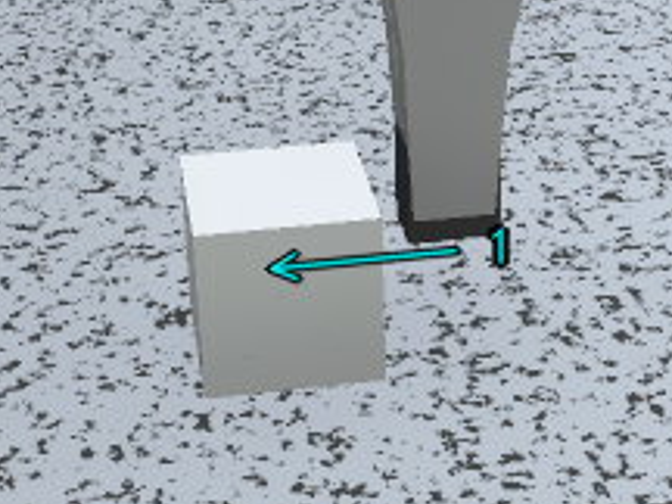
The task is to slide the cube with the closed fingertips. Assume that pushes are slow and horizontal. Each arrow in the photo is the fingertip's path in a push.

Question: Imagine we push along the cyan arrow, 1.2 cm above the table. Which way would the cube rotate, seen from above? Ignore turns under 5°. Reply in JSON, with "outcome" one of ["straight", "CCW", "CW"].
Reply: {"outcome": "CCW"}

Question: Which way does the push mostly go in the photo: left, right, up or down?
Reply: left

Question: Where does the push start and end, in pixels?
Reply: From (456, 250) to (271, 268)
